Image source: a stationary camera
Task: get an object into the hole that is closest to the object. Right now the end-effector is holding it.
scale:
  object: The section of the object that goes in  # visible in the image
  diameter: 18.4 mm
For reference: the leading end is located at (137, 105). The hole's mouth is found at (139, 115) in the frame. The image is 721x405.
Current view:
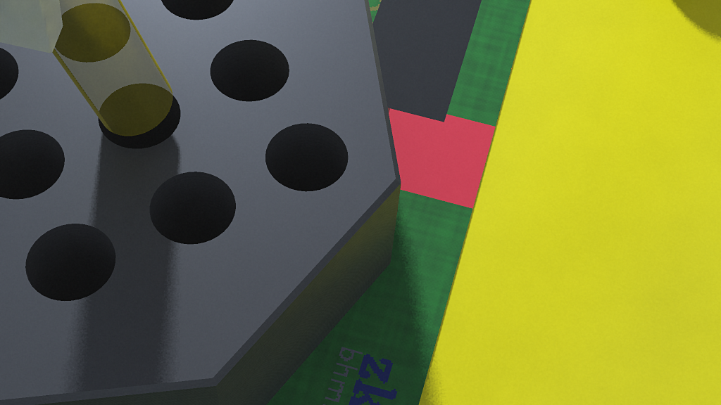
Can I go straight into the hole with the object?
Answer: No. Swing the object's top 13.3° right, pivoting on its leading end. Then push it straight in.
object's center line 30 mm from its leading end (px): (88, 29)
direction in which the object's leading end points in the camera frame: [0.18, 0.48, 0.86]
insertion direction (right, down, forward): [-0.04, 0.53, 0.85]
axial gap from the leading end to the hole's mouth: 4.0 mm
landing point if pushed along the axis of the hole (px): (139, 115)
